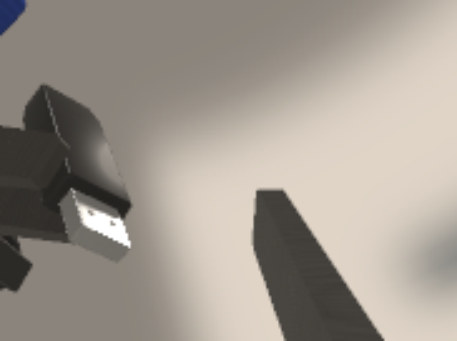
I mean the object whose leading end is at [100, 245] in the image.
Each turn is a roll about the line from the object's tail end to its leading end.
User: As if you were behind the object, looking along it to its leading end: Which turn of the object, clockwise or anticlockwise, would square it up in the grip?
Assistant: Anticlockwise

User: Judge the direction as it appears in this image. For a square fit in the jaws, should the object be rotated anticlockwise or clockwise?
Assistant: Clockwise

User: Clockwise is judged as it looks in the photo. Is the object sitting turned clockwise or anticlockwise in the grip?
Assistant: Anticlockwise
